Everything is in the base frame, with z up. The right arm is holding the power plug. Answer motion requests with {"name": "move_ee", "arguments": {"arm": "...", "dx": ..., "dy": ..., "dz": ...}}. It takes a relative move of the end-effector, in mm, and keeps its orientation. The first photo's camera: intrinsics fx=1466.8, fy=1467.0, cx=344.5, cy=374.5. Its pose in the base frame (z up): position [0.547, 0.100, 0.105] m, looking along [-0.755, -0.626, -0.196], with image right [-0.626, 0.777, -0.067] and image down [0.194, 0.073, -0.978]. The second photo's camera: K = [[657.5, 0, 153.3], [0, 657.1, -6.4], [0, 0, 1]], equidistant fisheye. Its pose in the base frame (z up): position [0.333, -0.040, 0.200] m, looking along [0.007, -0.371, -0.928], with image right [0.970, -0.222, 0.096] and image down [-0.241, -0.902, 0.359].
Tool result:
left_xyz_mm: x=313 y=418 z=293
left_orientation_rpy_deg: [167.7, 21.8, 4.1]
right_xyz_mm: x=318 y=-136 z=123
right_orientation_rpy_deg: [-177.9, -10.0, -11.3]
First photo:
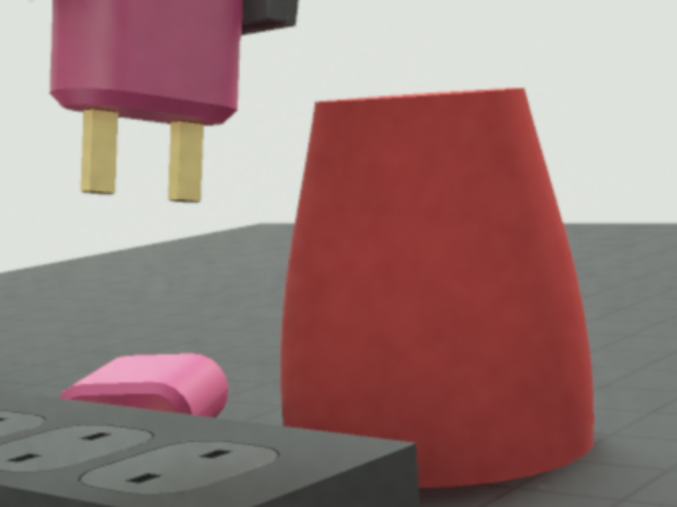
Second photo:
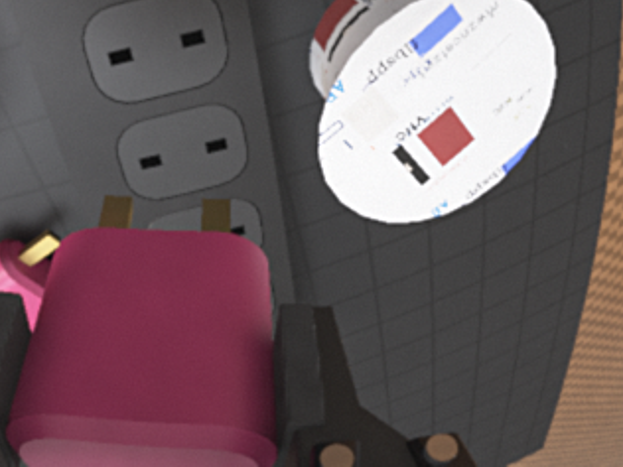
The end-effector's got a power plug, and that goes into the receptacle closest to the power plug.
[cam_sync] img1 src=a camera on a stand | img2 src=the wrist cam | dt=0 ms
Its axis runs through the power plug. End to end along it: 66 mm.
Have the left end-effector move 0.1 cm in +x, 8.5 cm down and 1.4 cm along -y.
{"name": "move_ee", "arguments": {"arm": "left", "dx": 1, "dy": -14, "dz": -85}}
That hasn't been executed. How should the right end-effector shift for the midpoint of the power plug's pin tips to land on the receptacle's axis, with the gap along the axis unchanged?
{"name": "move_ee", "arguments": {"arm": "right", "dx": 6, "dy": 10, "dz": 0}}
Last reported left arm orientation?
[167.7, 21.8, 4.1]
